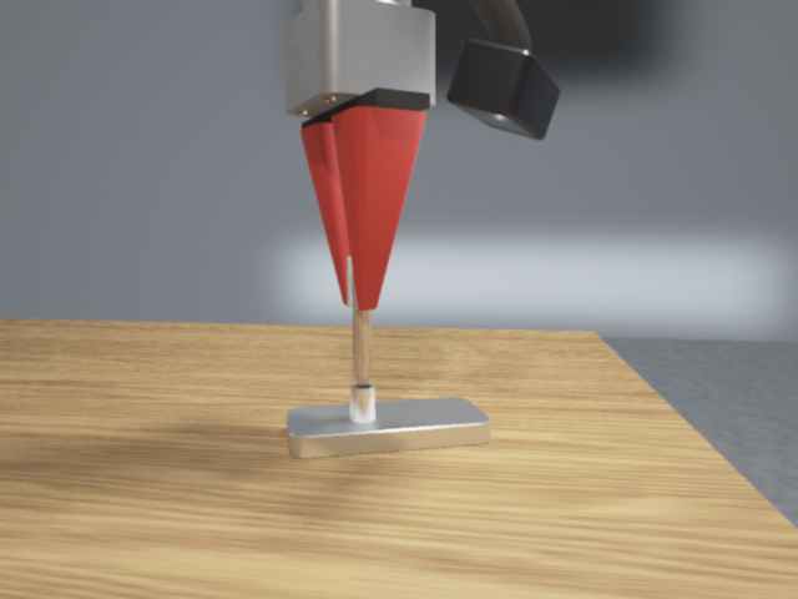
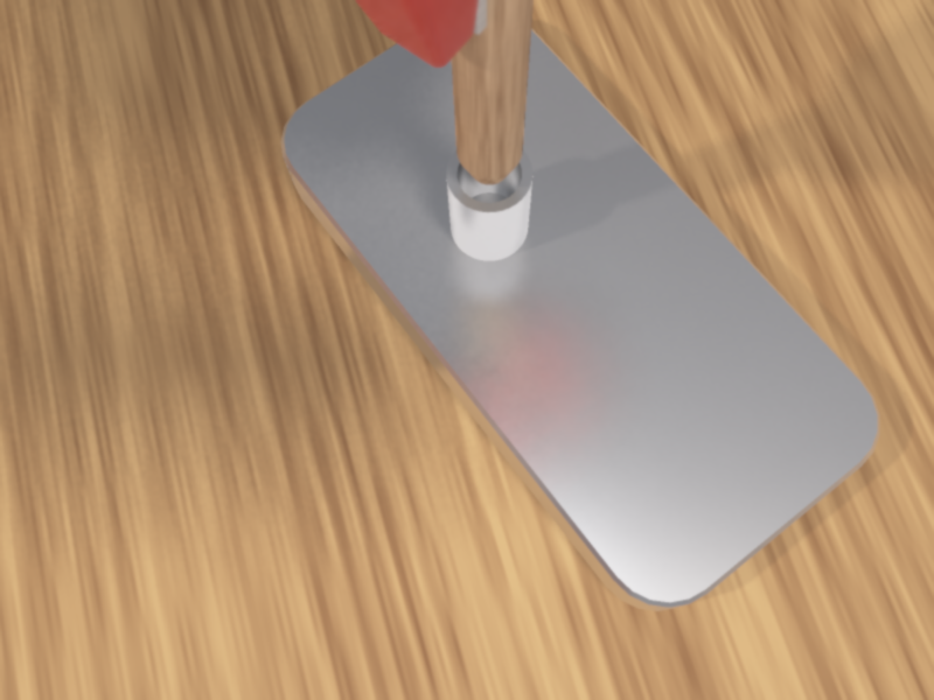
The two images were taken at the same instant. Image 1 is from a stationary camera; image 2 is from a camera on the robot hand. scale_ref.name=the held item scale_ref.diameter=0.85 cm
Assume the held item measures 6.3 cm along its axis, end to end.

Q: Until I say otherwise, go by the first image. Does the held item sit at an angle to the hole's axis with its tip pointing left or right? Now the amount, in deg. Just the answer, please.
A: 0°

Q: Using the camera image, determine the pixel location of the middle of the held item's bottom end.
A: [362, 383]

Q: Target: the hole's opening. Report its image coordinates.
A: [362, 386]

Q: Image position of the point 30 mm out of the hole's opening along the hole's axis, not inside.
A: [362, 323]

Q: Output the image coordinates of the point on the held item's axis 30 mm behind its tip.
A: [361, 320]

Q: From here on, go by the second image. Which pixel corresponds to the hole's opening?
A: [489, 173]

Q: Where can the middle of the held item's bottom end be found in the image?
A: [489, 168]

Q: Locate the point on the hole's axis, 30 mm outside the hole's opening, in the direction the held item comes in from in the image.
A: [490, 31]

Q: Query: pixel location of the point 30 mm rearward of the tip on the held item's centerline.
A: [490, 22]

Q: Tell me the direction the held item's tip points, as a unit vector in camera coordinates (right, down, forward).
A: [0.02, 0.32, 0.95]

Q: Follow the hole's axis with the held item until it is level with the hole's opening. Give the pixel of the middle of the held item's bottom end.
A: [489, 173]

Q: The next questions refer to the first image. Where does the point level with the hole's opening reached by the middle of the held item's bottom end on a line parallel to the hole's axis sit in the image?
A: [362, 386]

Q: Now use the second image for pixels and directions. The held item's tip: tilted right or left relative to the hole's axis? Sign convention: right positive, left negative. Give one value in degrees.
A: 0
